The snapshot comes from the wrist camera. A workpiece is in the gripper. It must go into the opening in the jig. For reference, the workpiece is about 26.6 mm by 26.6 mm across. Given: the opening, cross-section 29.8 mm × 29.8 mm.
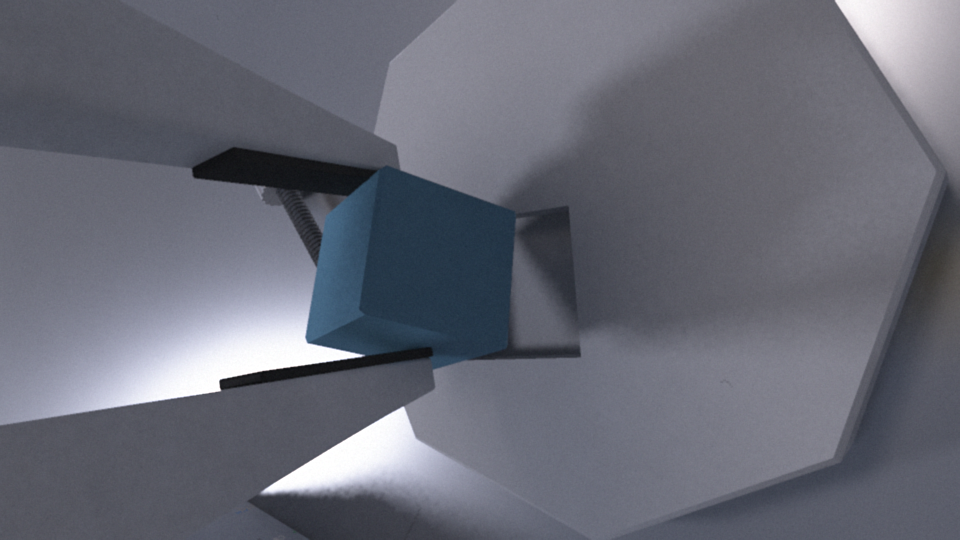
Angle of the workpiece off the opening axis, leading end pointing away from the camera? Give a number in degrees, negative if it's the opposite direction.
-25

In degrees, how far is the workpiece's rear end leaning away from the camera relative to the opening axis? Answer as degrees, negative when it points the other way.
25

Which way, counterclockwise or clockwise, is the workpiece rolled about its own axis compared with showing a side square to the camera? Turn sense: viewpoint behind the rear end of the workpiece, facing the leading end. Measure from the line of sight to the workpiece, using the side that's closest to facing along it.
counterclockwise

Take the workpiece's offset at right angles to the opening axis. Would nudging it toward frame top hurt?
No

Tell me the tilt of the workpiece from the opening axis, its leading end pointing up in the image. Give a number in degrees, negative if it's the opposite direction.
-16

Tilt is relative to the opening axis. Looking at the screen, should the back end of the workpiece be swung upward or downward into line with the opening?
downward

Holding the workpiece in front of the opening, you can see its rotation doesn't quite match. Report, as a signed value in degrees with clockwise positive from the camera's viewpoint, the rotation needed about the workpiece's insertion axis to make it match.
+7 degrees

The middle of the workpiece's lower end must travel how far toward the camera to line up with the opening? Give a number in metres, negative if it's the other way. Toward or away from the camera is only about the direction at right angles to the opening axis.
0.0021

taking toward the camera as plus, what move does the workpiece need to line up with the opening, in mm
+2.1 mm

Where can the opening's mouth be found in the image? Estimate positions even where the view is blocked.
[510, 287]

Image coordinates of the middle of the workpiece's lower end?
[475, 295]

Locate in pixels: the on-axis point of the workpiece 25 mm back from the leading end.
[358, 262]

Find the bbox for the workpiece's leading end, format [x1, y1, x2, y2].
[437, 218, 516, 366]

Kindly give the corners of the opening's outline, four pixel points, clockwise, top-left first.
[447, 224], [568, 205], [581, 357], [457, 360]

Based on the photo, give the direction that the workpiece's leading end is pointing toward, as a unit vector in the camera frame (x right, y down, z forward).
[0.84, 0.25, 0.48]

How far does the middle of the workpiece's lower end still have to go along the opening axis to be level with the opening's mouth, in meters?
0.0096 m

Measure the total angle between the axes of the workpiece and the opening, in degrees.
29°
